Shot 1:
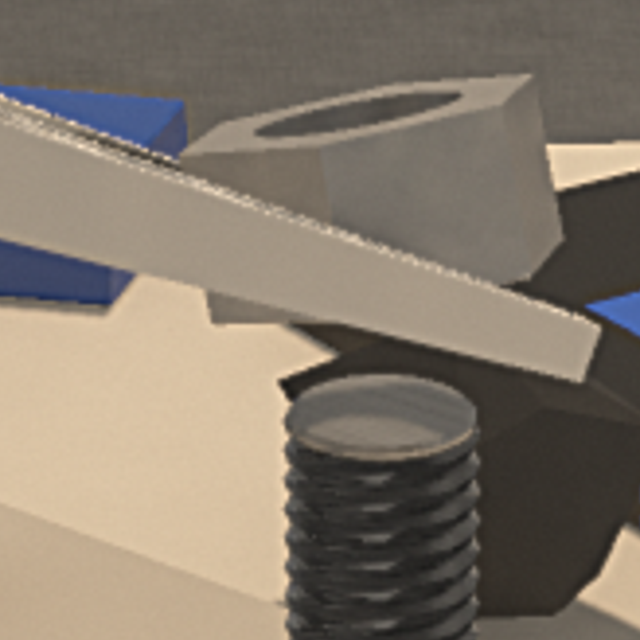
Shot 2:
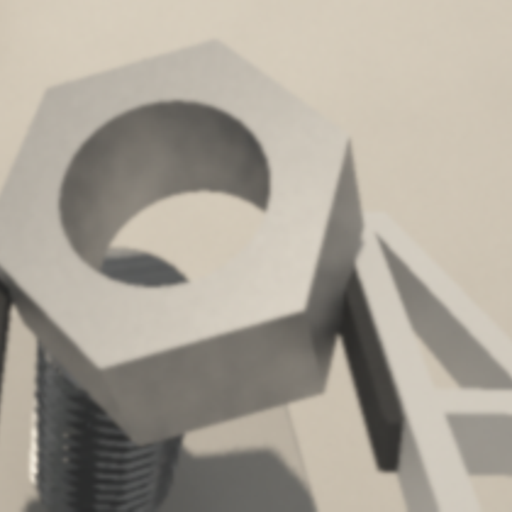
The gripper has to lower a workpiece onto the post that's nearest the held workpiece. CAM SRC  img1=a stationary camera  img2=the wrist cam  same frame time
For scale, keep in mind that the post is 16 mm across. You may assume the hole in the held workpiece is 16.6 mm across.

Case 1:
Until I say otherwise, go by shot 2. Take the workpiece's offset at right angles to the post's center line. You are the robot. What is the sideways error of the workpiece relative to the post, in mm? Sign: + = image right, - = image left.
+5.4 mm

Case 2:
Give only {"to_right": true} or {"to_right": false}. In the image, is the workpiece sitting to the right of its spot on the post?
{"to_right": true}

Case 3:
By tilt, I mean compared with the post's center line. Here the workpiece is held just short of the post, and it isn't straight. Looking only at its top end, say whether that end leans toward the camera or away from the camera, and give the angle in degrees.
Toward the camera, 3.4°

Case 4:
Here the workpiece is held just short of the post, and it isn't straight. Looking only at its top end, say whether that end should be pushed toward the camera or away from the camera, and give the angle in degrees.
Away from the camera, 3.4°

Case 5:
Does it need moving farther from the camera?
Yes.

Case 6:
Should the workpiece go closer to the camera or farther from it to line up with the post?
Farther

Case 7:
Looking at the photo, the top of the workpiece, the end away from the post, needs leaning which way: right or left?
right
